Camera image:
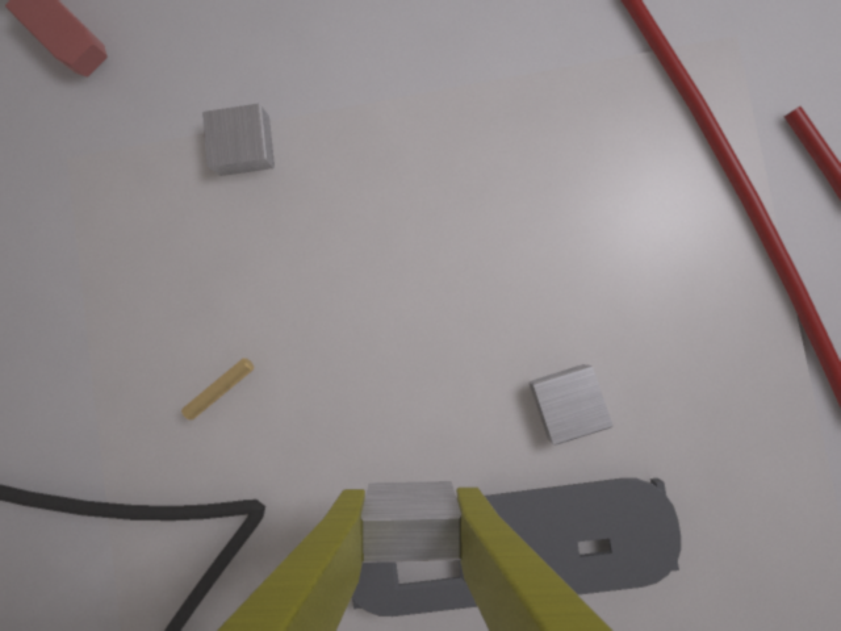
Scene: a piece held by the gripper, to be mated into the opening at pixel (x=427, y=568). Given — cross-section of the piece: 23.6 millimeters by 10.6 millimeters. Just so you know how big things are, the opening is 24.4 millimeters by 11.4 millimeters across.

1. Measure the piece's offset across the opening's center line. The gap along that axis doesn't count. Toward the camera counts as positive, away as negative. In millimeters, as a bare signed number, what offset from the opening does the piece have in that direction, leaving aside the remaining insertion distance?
41
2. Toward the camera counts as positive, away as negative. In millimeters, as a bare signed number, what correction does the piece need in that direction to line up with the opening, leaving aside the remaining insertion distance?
-41
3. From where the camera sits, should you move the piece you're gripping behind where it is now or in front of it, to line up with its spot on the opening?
Behind
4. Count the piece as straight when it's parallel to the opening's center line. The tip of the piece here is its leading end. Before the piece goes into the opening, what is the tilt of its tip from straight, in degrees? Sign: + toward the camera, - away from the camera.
+2°
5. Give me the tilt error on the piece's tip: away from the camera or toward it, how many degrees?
Toward the camera, 2°
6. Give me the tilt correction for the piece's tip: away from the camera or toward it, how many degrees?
Away from the camera, 2°
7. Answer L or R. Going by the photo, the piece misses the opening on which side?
L
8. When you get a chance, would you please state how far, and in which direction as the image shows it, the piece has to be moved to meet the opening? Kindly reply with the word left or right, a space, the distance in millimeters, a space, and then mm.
right 8 mm
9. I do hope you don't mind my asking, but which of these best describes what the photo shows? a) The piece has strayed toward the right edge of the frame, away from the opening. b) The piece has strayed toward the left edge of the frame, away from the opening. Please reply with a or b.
b
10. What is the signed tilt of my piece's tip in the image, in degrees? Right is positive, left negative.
-5°
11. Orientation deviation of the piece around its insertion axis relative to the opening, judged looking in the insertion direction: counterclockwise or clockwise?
clockwise
